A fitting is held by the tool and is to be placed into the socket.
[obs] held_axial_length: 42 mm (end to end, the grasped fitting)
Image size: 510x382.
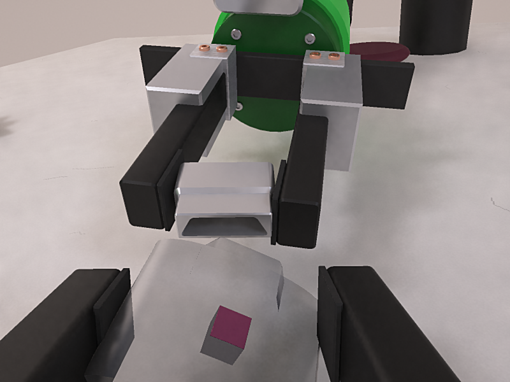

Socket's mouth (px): (224, 226)
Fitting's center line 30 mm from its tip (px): (215, 360)
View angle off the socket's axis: 43°
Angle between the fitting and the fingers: 29°
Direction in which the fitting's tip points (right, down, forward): [0.20, -0.60, 0.77]
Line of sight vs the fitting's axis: 48°
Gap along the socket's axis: 9.2 mm
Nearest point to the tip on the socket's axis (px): (222, 251)
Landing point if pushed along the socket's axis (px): (247, 231)
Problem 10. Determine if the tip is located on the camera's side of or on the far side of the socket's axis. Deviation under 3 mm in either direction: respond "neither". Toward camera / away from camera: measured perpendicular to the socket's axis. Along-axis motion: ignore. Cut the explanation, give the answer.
neither
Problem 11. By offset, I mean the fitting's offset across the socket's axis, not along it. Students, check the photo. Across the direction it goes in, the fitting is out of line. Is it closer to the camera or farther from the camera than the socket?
Farther
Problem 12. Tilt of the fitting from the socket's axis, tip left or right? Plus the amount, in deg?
Right, 13°
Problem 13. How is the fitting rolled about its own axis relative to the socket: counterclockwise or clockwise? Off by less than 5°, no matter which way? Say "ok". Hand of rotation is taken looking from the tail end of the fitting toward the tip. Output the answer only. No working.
Clockwise
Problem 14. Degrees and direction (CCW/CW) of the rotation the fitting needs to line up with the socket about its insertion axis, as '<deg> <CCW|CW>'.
21 CCW
